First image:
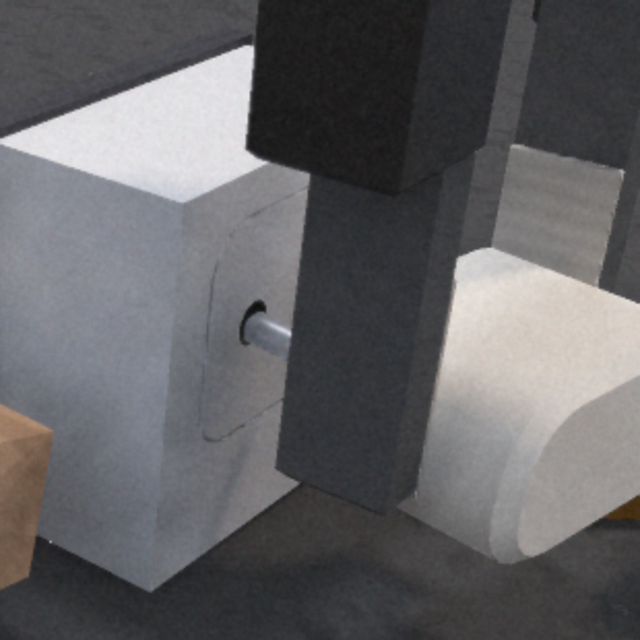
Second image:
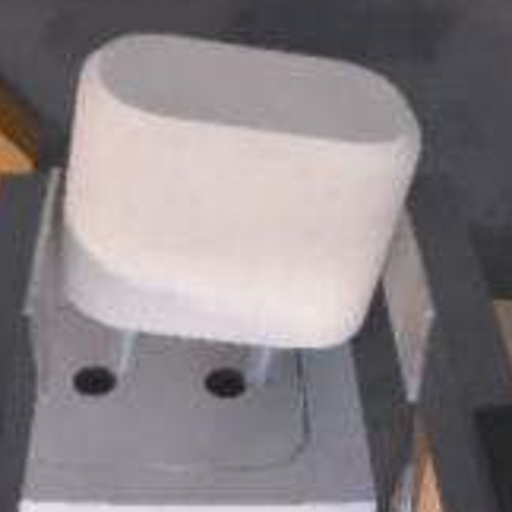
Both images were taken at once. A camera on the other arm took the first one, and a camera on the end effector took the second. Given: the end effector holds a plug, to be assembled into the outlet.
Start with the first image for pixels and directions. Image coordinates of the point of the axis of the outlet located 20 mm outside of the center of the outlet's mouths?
(421,346)

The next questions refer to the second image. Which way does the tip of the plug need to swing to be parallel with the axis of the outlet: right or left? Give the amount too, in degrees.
8.9 degrees right

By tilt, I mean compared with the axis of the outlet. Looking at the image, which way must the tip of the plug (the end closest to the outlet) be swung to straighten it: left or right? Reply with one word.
right

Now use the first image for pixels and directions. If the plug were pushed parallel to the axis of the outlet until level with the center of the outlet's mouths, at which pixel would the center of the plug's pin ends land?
(275,297)

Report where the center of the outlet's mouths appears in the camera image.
(291,300)

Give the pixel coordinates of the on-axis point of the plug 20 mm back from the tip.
(422,361)

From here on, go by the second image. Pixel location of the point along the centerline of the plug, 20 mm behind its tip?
(215,266)

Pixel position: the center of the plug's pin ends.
(191,372)

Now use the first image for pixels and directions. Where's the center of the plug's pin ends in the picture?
(301,306)

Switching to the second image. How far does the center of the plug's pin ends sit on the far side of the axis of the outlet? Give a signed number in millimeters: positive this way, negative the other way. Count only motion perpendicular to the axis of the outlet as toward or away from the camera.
-2

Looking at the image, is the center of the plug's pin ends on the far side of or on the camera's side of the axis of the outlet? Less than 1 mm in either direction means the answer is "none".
camera's side

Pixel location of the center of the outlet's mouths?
(160,382)

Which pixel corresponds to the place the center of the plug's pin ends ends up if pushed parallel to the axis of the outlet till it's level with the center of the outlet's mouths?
(191,393)

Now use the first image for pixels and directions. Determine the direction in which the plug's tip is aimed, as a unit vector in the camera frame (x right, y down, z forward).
[-0.63, -0.43, 0.65]
